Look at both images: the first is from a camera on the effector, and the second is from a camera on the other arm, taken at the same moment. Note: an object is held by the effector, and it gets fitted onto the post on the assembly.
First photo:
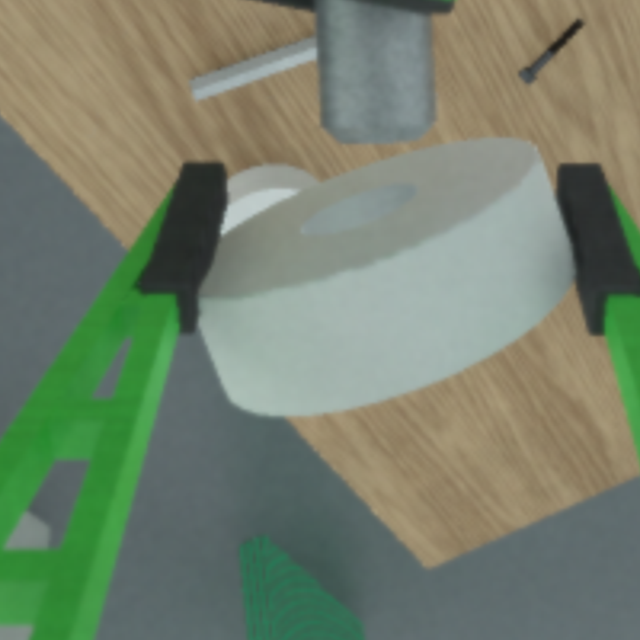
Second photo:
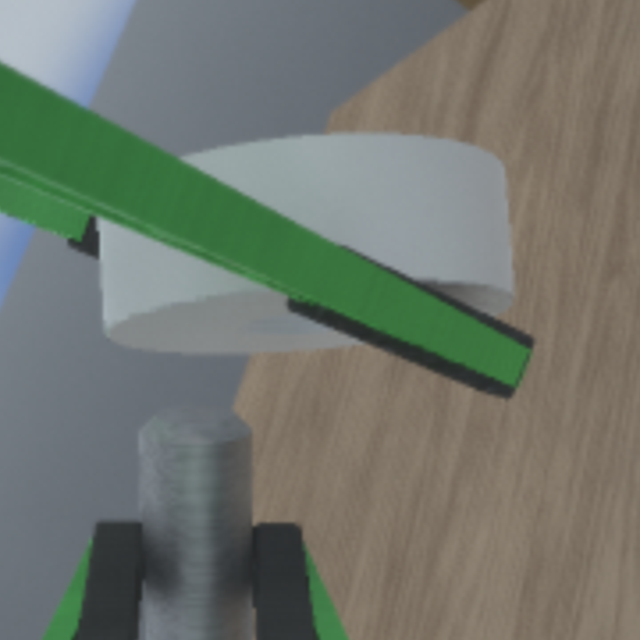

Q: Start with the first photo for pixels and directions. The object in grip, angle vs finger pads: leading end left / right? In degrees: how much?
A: Left, 20°
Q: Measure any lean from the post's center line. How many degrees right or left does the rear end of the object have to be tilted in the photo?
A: 17° left.
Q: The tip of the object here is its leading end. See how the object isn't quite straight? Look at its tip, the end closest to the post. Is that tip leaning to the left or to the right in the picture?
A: Left
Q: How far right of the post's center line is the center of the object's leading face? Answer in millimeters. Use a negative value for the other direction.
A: -3
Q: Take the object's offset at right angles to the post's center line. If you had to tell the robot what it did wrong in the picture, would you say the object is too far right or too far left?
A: I'd say it's too far left.
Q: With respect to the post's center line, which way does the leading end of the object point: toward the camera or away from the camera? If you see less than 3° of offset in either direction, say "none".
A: Toward
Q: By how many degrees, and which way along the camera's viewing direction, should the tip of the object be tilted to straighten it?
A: 6° away from the camera
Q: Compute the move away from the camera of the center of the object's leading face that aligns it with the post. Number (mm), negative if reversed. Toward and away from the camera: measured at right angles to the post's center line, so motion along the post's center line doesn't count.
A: -14
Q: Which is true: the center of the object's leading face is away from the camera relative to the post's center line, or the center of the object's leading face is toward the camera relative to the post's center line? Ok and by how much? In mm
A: Away, 14 mm
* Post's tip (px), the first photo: (379, 140)
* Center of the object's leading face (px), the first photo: (359, 208)
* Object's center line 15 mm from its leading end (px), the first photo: (398, 313)
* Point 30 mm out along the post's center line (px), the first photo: (391, 396)
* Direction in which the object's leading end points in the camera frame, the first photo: [-0.34, -0.93, -0.15]
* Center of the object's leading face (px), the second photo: (306, 323)
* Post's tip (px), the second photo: (195, 413)
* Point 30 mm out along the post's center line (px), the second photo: (190, 152)
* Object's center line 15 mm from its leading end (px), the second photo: (297, 199)
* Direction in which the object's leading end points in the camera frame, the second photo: [0.06, 1.00, -0.05]
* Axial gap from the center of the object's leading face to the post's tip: 10 mm
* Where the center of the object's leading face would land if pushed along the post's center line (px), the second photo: (305, 404)
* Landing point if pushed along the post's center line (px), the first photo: (355, 132)
